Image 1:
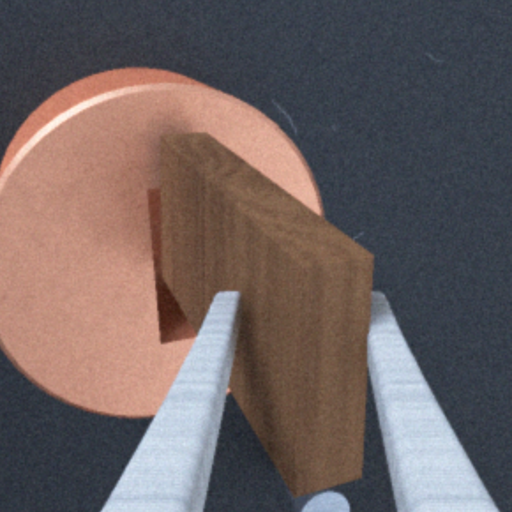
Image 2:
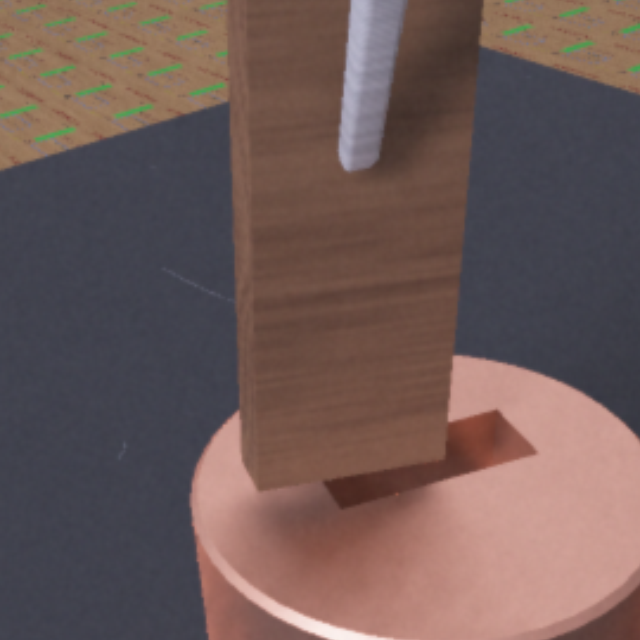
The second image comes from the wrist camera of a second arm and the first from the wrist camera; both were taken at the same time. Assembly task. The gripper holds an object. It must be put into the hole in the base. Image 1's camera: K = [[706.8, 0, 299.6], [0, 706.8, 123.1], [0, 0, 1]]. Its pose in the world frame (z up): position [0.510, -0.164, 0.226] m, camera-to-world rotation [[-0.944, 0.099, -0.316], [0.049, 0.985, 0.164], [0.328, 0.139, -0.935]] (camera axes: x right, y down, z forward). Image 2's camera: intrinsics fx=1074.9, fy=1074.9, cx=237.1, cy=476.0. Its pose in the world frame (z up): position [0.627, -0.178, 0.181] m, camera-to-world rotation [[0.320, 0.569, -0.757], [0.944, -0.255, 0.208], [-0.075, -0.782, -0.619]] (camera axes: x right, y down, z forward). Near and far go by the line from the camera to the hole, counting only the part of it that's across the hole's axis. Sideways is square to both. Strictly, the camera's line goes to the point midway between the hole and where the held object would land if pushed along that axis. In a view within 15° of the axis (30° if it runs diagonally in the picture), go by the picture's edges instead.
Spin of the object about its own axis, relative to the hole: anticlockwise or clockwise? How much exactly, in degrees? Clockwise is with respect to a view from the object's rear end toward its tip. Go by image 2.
3° clockwise
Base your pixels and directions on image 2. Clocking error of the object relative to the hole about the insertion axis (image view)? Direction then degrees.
CW 3 deg
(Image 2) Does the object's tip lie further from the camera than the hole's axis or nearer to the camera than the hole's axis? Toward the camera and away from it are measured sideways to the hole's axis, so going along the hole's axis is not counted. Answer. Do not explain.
nearer
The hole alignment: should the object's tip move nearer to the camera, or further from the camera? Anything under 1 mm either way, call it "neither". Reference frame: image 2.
further
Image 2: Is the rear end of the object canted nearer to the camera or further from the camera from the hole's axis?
further
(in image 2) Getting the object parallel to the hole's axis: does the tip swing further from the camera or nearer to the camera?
further
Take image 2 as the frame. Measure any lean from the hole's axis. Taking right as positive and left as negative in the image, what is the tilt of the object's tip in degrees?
-2°
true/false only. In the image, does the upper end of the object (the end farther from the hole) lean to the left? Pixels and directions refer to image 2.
false
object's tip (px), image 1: x=183, y=204
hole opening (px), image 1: x=185, y=263
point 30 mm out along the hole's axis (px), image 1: x=211, y=309
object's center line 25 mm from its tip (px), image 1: x=215, y=241
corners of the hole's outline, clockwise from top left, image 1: x=147, y=189, x=211, y=181, x=221, y=332, x=160, y=344
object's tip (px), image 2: x=342, y=460
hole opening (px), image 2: x=422, y=456
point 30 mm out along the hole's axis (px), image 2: x=428, y=316
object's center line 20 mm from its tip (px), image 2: x=345, y=360
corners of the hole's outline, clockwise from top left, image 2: x=308, y=460, x=497, y=409, x=539, y=453, x=340, y=509
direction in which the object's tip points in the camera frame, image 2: [0.03, 0.84, 0.53]
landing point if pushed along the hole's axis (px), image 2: x=342, y=479
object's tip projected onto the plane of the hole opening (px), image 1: x=180, y=200
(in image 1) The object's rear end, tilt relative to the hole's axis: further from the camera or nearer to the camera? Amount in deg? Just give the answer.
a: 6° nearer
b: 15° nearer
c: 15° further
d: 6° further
d
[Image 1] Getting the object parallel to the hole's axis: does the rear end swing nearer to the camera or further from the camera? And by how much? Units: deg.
6° nearer
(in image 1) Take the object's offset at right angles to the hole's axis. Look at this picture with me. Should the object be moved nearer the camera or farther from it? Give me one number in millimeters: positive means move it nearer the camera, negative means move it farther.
-14.6 mm
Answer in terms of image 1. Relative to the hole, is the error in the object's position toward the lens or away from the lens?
Toward the lens
